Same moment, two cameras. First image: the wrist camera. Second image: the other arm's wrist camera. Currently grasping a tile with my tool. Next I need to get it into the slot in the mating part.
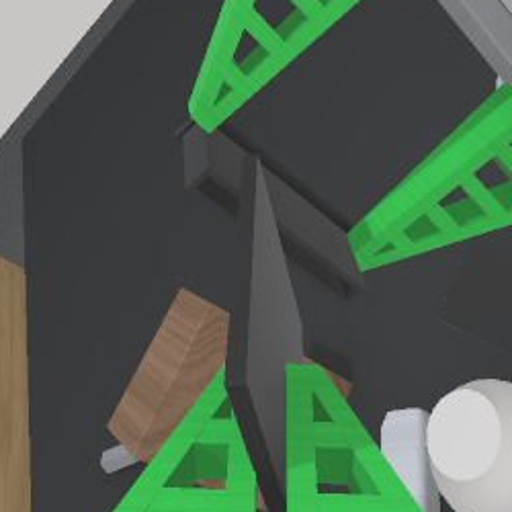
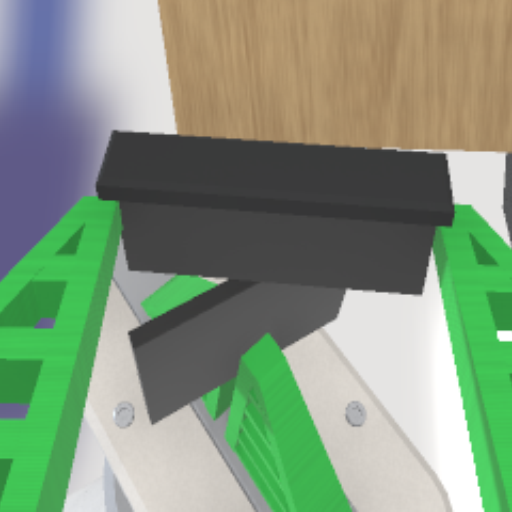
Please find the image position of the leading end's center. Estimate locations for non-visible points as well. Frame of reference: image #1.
(274, 245)

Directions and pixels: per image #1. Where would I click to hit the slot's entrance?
(282, 242)

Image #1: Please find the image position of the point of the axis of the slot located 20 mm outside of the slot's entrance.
(301, 319)

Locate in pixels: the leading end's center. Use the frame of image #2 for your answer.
(255, 274)

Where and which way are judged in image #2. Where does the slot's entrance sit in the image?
(274, 263)

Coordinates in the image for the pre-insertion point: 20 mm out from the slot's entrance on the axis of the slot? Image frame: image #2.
(274, 329)

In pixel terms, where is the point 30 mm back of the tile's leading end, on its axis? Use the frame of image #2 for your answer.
(248, 337)

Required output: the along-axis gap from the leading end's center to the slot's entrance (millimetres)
3.4 mm

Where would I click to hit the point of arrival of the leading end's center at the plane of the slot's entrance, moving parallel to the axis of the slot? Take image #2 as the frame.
(254, 262)

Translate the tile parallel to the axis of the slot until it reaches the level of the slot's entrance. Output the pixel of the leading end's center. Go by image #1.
(271, 234)

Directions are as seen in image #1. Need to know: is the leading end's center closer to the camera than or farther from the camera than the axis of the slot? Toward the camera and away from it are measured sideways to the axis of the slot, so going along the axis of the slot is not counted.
Closer

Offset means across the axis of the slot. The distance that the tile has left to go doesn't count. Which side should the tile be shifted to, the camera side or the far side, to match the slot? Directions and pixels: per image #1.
The far side, 2.6 mm.

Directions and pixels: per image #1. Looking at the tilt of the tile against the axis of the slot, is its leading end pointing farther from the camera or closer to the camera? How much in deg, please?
Closer, 1°

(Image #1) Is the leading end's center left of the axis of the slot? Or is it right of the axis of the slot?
Left

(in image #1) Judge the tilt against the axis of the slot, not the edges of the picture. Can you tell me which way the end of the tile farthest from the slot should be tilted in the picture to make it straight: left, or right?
Right

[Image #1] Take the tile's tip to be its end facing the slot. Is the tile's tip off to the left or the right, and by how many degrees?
The right, 9°

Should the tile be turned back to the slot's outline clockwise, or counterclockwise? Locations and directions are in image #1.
counterclockwise

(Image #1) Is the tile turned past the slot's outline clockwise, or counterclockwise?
clockwise

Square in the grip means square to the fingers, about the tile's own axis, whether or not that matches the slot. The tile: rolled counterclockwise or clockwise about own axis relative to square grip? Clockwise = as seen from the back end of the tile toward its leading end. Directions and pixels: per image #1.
Counterclockwise
